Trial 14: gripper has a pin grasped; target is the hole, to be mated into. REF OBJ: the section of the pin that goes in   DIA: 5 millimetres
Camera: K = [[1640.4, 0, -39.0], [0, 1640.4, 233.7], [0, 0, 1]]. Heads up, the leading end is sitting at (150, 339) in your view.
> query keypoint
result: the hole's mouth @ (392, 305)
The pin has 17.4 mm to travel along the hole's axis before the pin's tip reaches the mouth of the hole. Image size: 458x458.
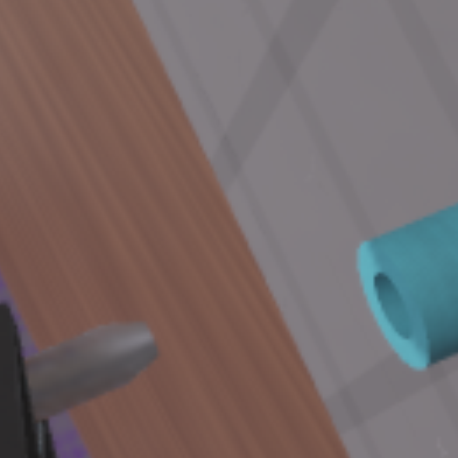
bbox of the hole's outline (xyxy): [374, 272, 411, 338]
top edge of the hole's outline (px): (377, 272)
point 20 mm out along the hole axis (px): (152, 406)
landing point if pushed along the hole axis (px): (351, 255)
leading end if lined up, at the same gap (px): (184, 393)
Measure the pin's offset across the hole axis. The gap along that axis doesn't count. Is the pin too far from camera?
Yes
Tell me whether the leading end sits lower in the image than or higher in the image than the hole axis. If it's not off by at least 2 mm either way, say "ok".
higher
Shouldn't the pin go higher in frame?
No
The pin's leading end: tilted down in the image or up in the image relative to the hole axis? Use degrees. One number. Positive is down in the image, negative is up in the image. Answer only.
-1
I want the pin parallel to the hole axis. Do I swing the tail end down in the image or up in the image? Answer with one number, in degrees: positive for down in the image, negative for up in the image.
-1
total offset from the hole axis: 6.3 mm
